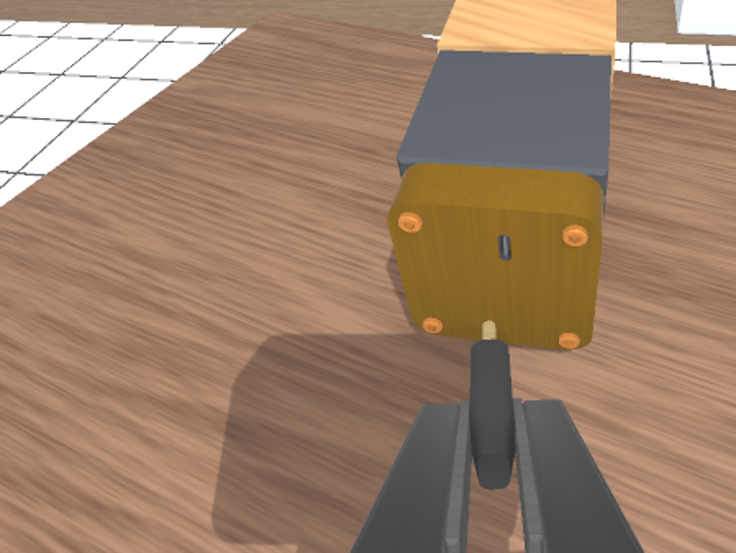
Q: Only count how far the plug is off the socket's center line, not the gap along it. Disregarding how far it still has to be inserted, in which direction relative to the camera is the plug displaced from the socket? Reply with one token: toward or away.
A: away
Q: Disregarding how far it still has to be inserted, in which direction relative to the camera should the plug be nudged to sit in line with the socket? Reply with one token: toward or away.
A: toward
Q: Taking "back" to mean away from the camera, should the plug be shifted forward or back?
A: forward
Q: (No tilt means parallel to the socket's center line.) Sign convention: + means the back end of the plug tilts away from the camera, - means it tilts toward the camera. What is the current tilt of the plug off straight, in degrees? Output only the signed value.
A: -19
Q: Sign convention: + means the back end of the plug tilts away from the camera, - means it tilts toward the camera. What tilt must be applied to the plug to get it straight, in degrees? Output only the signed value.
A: +19
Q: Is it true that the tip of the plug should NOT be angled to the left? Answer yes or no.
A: yes
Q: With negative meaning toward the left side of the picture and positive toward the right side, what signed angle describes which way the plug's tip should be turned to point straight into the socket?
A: +8°
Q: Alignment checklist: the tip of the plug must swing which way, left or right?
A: right
